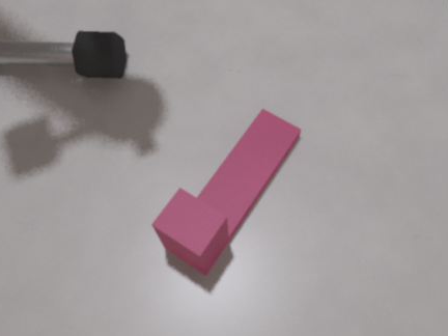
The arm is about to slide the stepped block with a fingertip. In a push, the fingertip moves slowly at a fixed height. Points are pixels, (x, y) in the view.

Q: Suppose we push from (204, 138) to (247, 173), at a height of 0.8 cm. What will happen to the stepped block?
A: It slides, and turns clockwise by about 20° (seen from above).
